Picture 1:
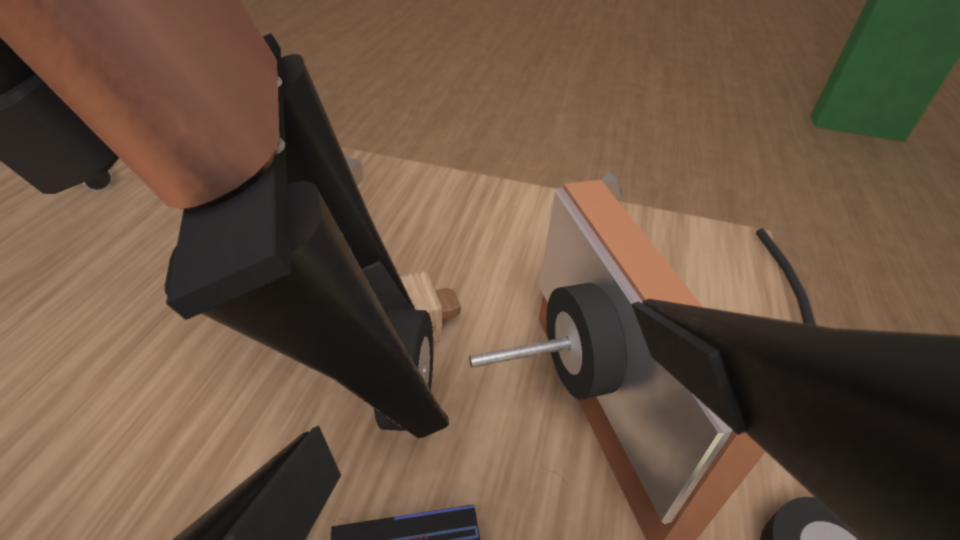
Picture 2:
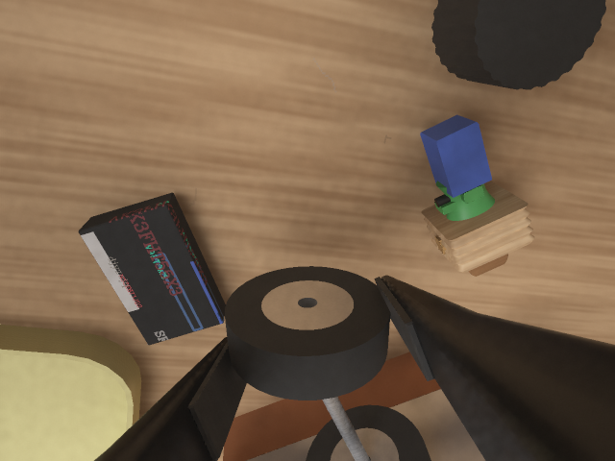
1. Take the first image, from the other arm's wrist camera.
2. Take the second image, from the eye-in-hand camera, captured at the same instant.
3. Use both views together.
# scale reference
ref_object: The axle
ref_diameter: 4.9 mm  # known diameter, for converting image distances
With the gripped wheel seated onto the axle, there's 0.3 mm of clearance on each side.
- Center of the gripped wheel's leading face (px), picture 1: (424, 369)
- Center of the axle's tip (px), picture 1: (470, 361)
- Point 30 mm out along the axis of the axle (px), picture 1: (394, 376)
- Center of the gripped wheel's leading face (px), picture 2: (308, 343)
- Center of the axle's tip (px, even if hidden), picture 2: (324, 388)
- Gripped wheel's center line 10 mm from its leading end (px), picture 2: (307, 314)
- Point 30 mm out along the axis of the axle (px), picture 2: (289, 320)
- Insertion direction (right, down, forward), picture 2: [0.35, 0.82, 0.45]
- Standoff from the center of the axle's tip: 18.3 mm
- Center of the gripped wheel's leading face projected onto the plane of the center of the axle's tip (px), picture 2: (328, 382)
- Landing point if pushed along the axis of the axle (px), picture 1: (469, 361)
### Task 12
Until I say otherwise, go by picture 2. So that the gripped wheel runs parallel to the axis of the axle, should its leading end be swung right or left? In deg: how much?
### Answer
Right, 21°
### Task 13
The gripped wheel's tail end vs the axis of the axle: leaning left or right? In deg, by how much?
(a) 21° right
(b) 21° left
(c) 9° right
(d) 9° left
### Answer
a
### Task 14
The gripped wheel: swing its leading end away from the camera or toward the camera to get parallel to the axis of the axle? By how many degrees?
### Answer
0°
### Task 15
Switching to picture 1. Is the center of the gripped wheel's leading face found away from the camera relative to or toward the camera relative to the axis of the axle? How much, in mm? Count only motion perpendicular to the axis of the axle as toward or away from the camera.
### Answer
Away, 2.2 mm
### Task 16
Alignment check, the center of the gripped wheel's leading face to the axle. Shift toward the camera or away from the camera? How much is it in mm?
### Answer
Toward, 2.2 mm
